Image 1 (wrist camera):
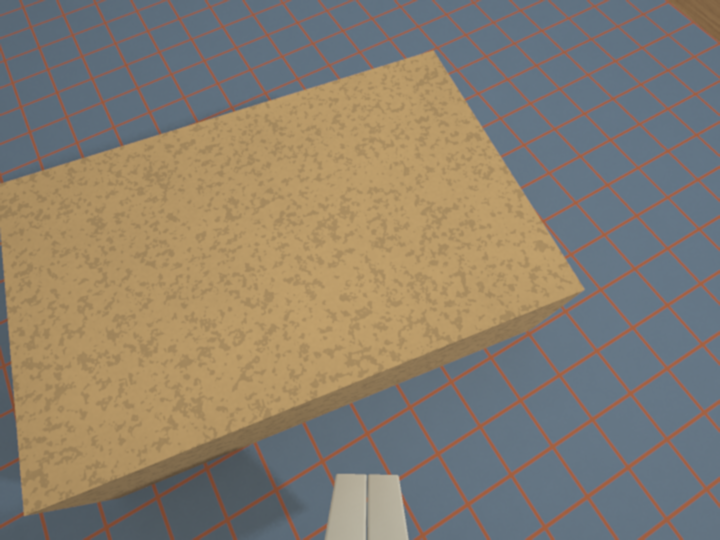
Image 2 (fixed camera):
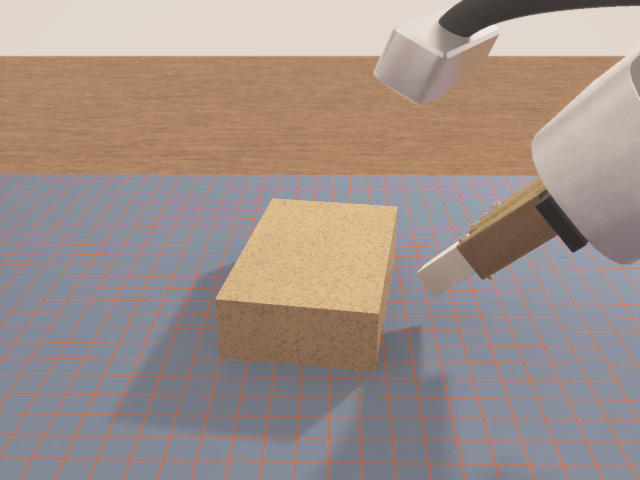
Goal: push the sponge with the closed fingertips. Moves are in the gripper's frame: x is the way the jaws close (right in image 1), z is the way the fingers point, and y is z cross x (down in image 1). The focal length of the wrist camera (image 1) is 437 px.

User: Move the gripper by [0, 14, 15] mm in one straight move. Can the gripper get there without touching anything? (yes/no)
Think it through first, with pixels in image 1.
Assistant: Path of the gripper's tip: [366, 503] to [367, 494]
Height above the table: 17 mm to -4 mm
After 13 mm, a finger hits the table at [390, 522].
Answer: no
